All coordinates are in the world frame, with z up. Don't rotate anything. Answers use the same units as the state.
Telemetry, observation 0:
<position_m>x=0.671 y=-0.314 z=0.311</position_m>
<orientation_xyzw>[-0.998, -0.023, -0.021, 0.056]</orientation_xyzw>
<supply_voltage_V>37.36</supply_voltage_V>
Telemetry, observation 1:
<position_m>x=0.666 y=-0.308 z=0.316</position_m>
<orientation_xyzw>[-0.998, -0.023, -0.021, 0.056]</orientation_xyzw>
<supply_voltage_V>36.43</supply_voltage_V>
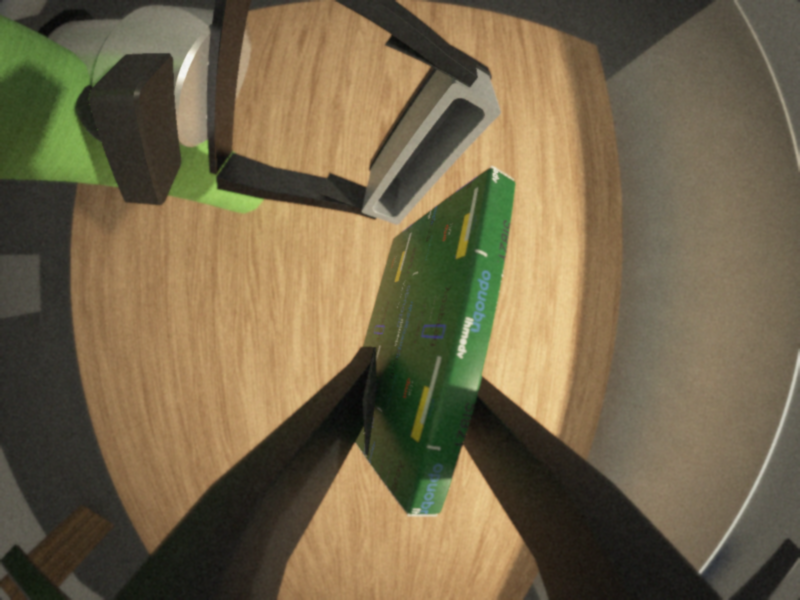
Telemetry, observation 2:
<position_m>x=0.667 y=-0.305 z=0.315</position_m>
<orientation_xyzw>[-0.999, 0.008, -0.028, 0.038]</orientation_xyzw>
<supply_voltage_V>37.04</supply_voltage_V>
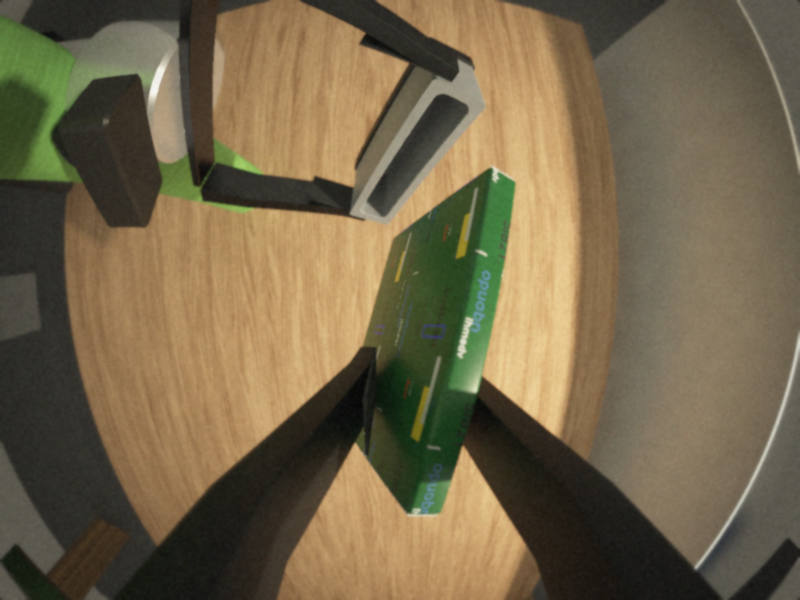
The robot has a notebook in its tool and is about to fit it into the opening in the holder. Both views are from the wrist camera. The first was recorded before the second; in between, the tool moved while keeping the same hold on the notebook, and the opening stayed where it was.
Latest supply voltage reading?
37.04 V
